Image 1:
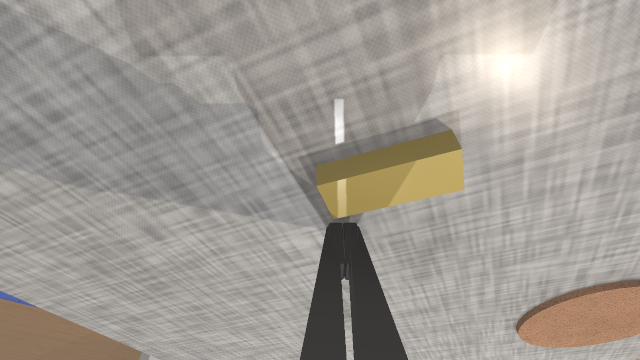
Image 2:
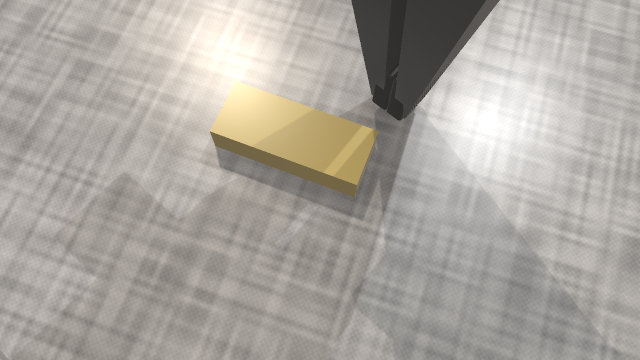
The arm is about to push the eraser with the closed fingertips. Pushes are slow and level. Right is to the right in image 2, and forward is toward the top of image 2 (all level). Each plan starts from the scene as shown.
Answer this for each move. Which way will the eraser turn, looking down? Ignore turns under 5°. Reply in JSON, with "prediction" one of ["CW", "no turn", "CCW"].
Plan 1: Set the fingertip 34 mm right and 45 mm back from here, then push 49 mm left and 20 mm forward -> {"prediction": "no turn"}
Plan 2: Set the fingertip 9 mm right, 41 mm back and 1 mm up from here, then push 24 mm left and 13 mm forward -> {"prediction": "no turn"}
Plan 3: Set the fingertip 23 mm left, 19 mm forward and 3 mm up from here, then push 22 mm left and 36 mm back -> {"prediction": "CCW"}
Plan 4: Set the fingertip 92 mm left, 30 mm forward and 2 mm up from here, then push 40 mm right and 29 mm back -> {"prediction": "no turn"}
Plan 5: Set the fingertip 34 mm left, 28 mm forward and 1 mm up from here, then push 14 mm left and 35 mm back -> {"prediction": "CCW"}
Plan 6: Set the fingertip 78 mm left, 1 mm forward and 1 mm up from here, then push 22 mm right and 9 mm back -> {"prediction": "no turn"}
